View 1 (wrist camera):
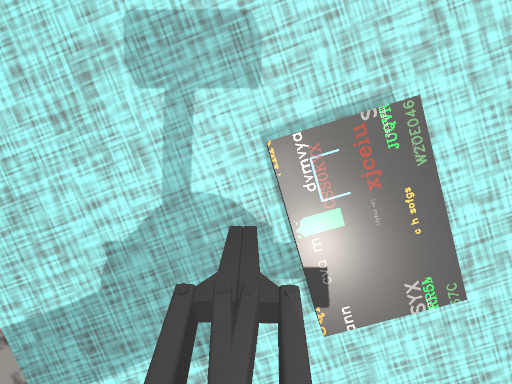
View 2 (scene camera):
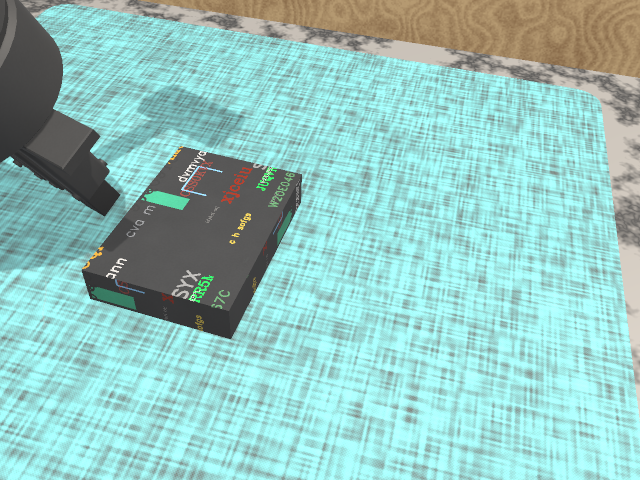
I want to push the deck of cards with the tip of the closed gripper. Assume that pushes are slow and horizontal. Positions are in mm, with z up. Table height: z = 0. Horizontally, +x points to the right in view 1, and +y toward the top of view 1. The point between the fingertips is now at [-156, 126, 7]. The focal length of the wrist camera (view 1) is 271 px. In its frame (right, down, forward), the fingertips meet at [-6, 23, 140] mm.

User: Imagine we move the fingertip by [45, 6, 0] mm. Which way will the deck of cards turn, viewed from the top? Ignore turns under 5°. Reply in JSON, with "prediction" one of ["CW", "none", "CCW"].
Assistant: {"prediction": "none"}

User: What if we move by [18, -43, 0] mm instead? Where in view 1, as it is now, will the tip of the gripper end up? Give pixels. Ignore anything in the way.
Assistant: [277, 315]
